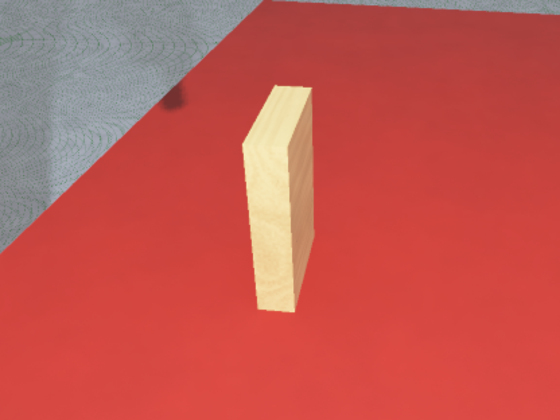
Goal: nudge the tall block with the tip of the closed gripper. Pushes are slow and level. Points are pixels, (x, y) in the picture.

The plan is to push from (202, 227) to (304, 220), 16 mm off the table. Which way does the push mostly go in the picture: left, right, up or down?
right

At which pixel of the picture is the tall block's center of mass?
(284, 198)

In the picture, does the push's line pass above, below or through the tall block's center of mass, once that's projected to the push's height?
Above it

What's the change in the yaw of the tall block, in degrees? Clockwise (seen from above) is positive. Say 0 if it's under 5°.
26
